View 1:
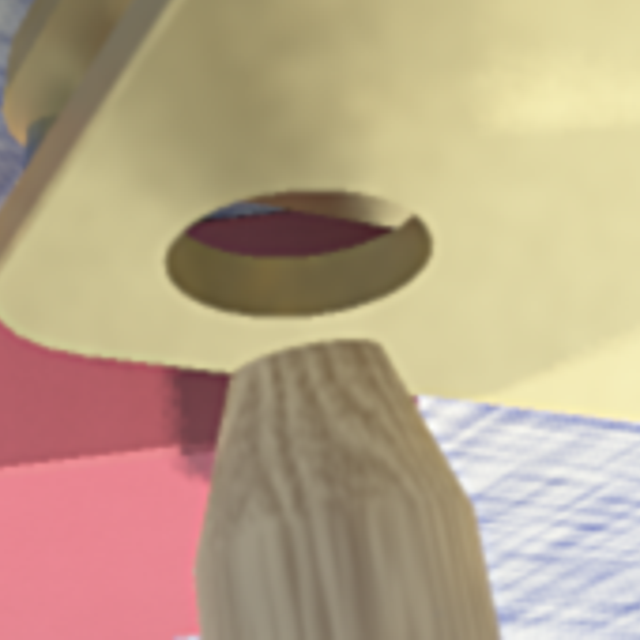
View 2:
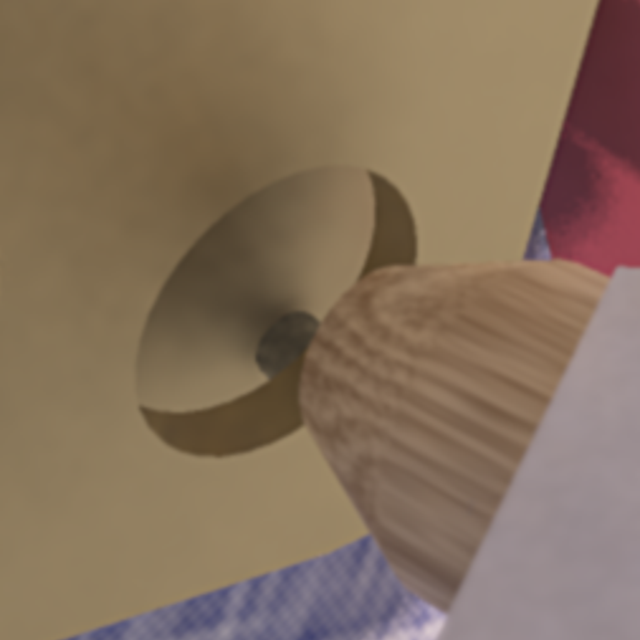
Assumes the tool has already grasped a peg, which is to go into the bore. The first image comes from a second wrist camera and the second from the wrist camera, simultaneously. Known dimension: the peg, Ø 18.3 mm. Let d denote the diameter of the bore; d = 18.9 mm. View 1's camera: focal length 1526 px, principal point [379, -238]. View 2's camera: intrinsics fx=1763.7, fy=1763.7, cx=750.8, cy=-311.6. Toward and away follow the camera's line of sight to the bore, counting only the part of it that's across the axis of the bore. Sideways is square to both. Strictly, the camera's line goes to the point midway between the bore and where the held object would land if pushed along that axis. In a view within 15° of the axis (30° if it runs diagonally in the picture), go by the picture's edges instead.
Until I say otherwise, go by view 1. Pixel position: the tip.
[307, 363]

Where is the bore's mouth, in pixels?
[300, 258]

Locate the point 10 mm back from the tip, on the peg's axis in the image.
[333, 524]

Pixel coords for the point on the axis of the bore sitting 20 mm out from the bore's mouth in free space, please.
[317, 565]

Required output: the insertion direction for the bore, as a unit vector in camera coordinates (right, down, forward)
[-0.09, -0.71, 0.70]

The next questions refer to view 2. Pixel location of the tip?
[371, 356]

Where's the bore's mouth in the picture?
[284, 311]

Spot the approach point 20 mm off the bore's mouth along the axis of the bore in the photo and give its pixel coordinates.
[486, 512]

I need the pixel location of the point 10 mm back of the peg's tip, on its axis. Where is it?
[496, 421]

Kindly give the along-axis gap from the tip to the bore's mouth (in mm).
6.8

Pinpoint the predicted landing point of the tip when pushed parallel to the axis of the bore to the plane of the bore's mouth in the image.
[308, 294]

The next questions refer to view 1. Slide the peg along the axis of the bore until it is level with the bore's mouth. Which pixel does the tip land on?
[302, 268]

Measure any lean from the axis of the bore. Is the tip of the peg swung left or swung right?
It's swung left.

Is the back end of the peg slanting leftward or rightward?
It slants rightward.

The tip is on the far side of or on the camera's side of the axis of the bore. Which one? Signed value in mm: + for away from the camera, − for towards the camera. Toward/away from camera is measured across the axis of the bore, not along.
1.6

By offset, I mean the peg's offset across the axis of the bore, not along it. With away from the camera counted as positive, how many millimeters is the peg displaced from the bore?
1.6 mm

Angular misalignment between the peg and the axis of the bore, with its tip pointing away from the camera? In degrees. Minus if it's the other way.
-10.0

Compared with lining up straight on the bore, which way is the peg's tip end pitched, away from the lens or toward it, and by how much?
Toward the lens, 10.0°

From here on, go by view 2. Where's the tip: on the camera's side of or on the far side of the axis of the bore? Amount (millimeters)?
0.5 mm to the far side

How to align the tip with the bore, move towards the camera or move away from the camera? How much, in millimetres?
0.5 mm towards
